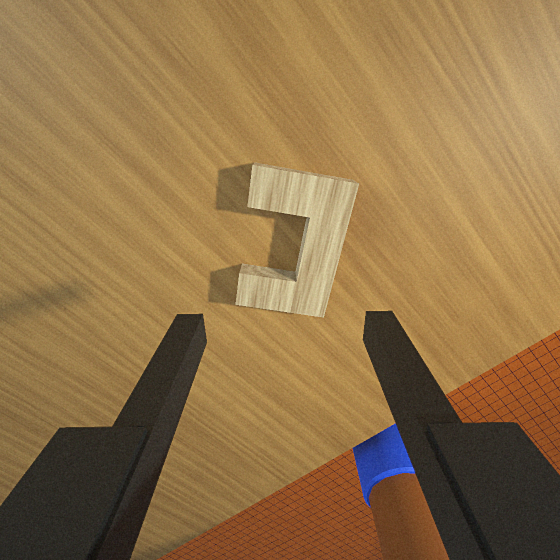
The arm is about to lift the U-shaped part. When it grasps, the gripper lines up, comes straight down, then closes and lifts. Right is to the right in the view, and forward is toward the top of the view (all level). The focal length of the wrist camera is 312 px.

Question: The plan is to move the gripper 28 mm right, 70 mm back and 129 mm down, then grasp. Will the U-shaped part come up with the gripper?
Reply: No.

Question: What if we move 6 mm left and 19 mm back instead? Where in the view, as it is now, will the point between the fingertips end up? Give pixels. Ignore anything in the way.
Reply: (270, 364)

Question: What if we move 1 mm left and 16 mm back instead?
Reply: (281, 357)
